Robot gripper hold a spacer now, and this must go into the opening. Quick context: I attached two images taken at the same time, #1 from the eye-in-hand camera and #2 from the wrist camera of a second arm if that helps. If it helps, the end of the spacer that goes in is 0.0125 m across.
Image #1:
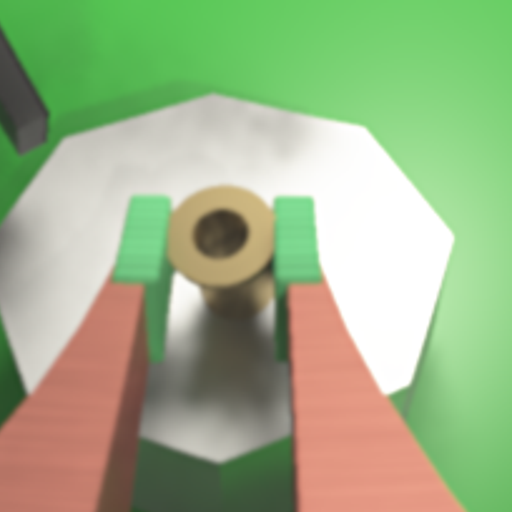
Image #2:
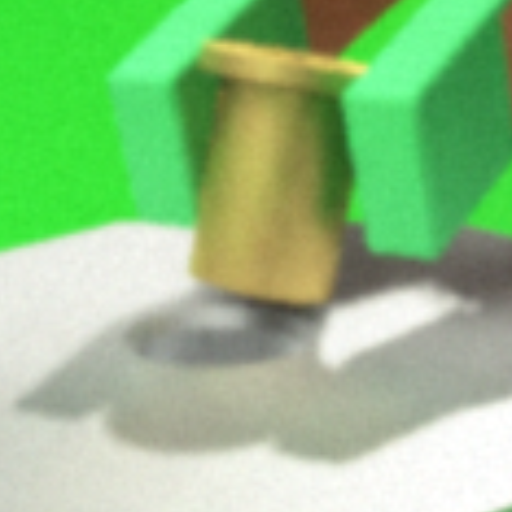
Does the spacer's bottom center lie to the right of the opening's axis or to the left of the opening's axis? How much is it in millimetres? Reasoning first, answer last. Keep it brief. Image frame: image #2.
Bottom at (258, 285), opening at (218, 335)
Gap along the axis ≈ 2.2 mm
Pushed straight in, it lands at (259, 309)
Its miss has a component of 41.2 px to the right
Scale that way ≈ 11.96 px/mm
Offset = 41.2 / 11.96 = 3.4 mm
Answer: 3.4 mm right

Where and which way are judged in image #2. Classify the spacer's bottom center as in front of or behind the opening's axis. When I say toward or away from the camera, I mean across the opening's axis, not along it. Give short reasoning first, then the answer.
Image #2: bottom at (258, 285), opening at (218, 335)
Image #1: bottom at (238, 285), opening at (236, 258)
Let g be the gap along the axis, d the offset away from image #2's camera, and s the offset to the right in image #2
s ≈ 3.4 mm
In image #2 it looks 4.2 mm out along the axis: 0.95 g + 0.31 d = 4.2
In image #1 it looks -4.6 mm out along the axis: 0.63 g - 0.69 d - 0.36 s = -4.6
Solving: g = 2.2 mm, d = 6.9 mm
Answer: behind

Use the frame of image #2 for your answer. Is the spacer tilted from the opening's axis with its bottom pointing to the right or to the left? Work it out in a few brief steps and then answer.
Bottom at (258, 285)
10 mm back along its center line: (280, 170)
If it were straight, that would be at (255, 172)
The difference has a component of 25.4 px to the right
At about 12.01 px/mm, that's 25.4 / 12.01 = 2.1 mm
Its tail end leans asin(2.1 / 10) = 12° that way, so its bottom points to the left
Answer: left

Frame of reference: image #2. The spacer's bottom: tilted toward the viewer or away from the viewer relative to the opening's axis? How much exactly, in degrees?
9° toward
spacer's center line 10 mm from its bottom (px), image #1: (229, 260)
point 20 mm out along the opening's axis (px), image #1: (233, 178)
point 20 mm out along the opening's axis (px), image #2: (211, 100)
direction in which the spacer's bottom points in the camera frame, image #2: [-0.16, 0.96, 0.22]
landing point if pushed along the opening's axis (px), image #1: (238, 293)
